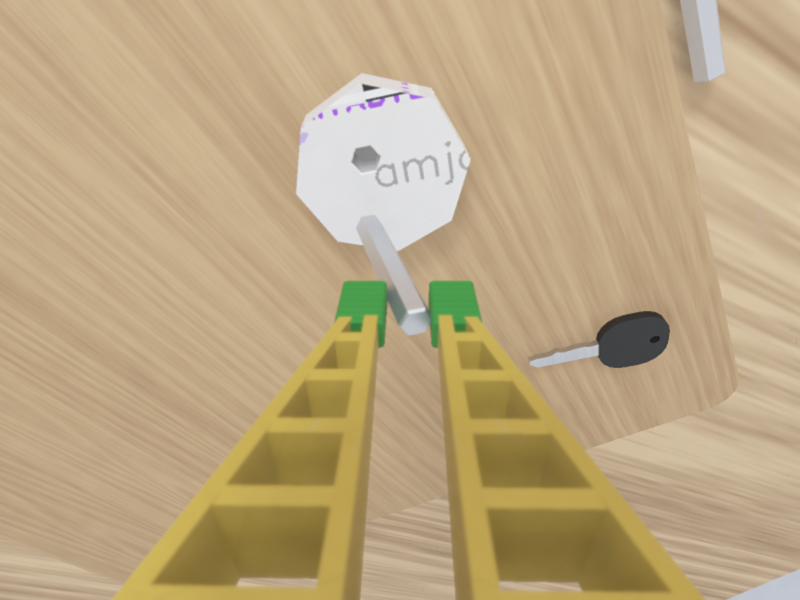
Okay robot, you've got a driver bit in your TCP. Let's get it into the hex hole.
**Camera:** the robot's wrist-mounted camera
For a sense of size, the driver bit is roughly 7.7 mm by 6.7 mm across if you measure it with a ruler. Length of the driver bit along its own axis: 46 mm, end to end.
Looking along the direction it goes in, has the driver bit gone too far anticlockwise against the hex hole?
No

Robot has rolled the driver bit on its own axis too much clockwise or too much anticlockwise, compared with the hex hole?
clockwise

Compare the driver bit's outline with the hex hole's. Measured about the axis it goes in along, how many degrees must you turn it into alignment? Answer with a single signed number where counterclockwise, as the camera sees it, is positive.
+11 degrees

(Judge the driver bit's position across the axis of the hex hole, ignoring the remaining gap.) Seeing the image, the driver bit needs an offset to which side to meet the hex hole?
The left

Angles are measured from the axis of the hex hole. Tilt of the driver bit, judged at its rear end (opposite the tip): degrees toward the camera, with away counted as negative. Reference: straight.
3°

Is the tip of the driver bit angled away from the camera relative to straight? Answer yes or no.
yes

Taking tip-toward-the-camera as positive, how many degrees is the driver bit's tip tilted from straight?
-3 degrees

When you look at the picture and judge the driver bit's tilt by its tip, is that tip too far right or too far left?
The tip is too far left.

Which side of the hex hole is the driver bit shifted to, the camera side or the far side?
The far side, 16.2 mm.

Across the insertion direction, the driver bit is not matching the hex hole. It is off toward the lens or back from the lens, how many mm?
Back from the lens, 16.2 mm.
